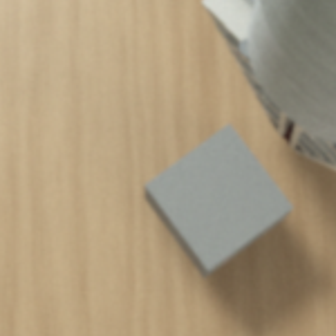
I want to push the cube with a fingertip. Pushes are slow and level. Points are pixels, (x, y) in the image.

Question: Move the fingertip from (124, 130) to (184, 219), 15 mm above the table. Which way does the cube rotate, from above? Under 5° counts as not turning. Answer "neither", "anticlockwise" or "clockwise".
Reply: anticlockwise
